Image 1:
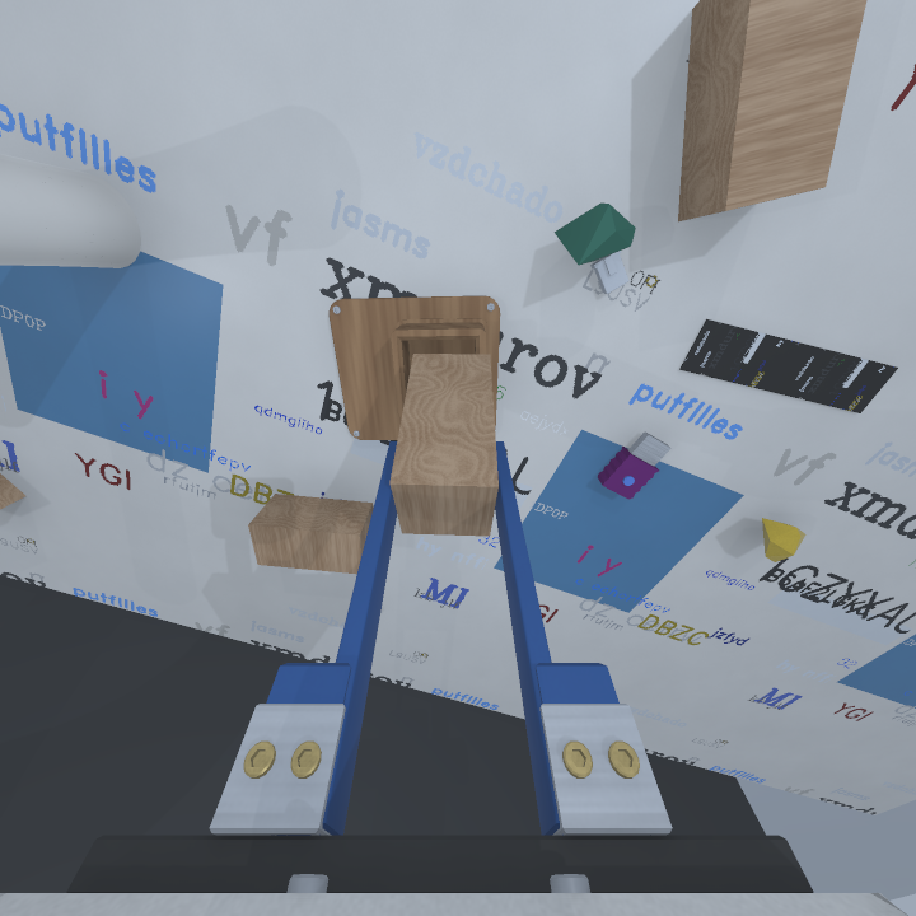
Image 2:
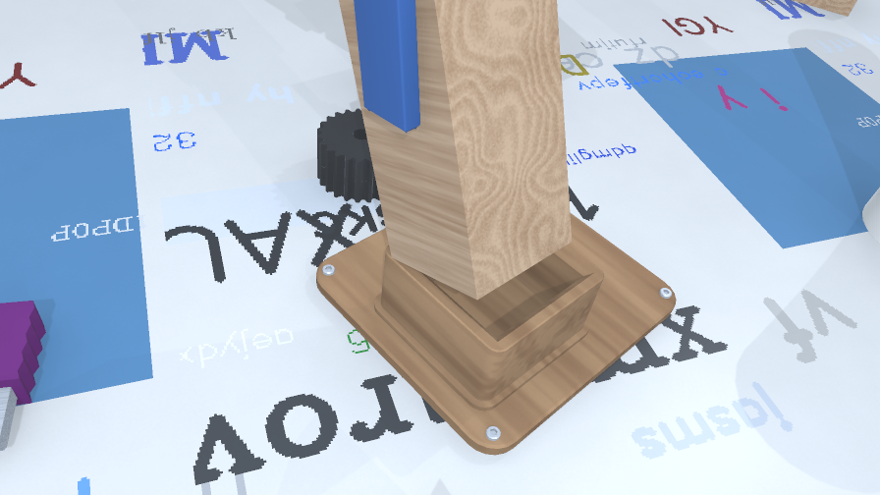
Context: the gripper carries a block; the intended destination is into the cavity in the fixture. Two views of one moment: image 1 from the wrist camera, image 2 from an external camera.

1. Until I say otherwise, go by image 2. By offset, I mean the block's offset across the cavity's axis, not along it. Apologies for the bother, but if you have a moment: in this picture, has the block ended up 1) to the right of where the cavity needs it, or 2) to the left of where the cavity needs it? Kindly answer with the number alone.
2
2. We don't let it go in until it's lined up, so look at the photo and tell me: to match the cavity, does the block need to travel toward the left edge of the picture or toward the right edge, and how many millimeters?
Toward the right edge, 5.2 mm
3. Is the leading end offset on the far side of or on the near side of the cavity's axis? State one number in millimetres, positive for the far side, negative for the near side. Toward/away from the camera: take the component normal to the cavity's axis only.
-4.7
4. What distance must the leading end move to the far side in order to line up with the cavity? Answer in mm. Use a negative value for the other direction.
4.7
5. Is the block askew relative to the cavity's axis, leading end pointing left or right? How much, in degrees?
18 degrees right
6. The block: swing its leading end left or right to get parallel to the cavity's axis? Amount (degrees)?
18 degrees left
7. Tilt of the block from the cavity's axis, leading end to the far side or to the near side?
Near side
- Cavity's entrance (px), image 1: (439, 377)
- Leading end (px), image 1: (451, 384)
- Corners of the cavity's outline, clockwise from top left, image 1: (400, 340), (475, 339), (474, 410), (406, 410)
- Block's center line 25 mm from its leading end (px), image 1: (449, 418)
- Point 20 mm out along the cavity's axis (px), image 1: (436, 388)
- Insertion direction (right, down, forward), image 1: [0.05, -0.46, 0.89]
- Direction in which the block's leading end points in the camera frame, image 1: [0.04, -0.76, 0.65]
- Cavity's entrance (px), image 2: (496, 261)
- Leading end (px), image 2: (480, 250)
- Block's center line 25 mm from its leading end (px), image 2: (469, 168)
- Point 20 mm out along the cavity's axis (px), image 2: (508, 211)
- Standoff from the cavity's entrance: 7.6 mm
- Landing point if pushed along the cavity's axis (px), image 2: (476, 268)
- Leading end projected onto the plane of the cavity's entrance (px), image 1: (452, 379)
